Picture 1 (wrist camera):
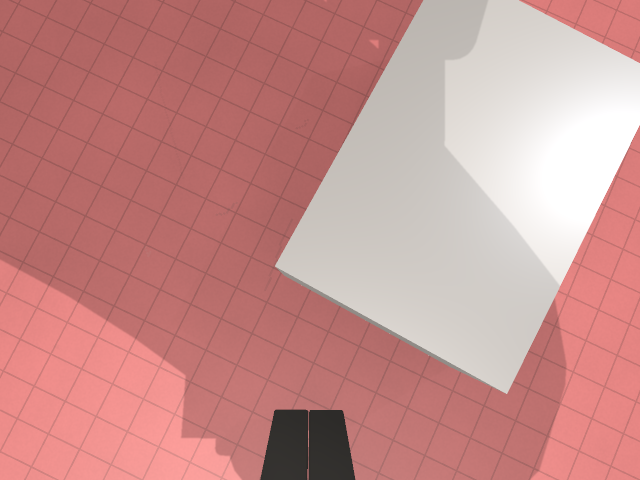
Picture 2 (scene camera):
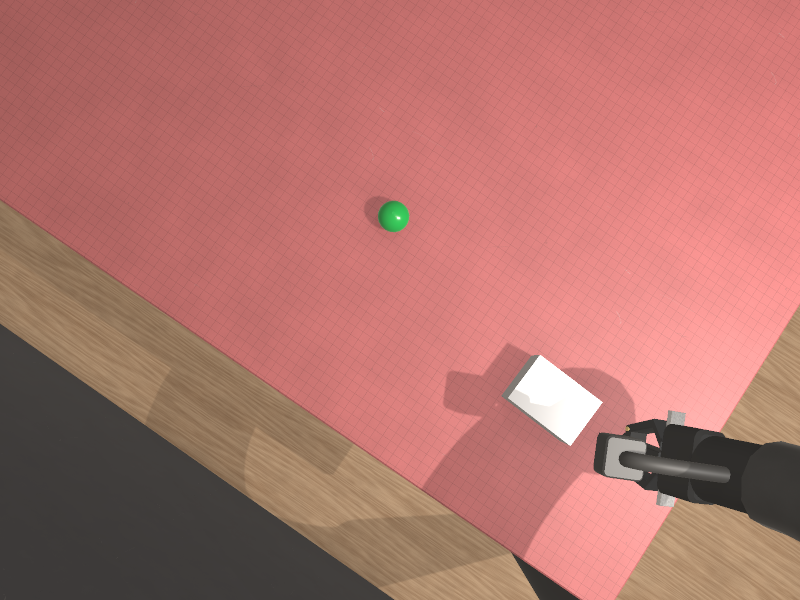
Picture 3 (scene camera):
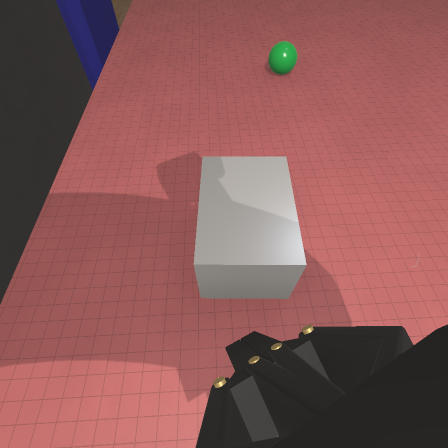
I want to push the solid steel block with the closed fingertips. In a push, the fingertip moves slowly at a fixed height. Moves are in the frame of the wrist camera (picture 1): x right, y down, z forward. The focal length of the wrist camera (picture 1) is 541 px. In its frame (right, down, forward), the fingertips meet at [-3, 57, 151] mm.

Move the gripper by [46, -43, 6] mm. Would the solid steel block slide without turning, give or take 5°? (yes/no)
no

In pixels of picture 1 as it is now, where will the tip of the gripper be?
[469, 286]

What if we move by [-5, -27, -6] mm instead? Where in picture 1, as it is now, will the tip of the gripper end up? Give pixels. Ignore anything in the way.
[288, 351]

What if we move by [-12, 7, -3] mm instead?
[265, 473]
